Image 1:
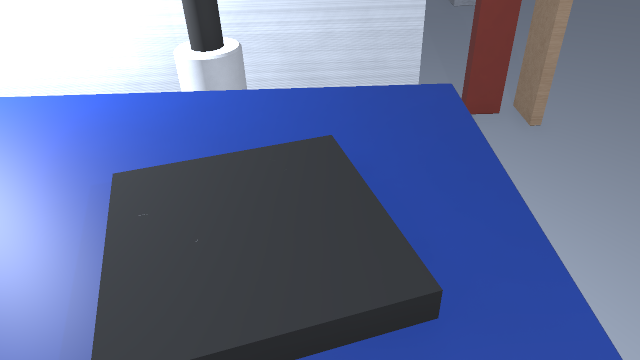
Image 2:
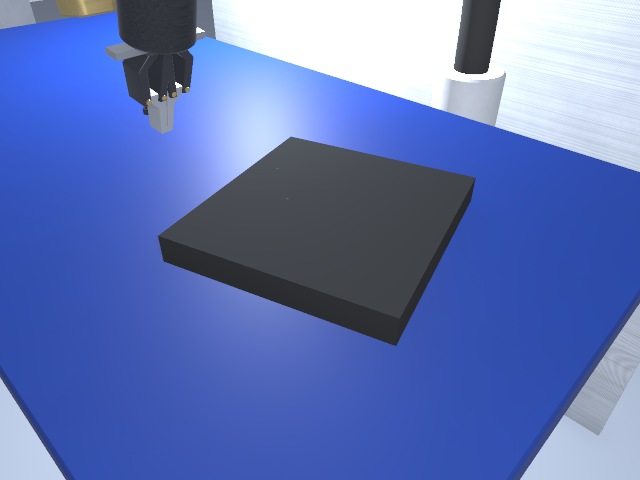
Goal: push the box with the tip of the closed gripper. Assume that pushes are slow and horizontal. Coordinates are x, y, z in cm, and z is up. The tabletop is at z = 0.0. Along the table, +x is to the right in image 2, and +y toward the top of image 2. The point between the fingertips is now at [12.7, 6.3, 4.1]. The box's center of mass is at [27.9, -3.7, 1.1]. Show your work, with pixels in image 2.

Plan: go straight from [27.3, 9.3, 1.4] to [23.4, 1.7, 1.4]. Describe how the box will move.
Center of mass: [331, 216]
Path: [322, 141] to [277, 179]
Looking along the push, its line passes 6.5 cm right of the center of mass.
Pushing on the right turns it counterclockwise.
Answer: It slides, and turns counterclockwise by about 20° (seen from above).
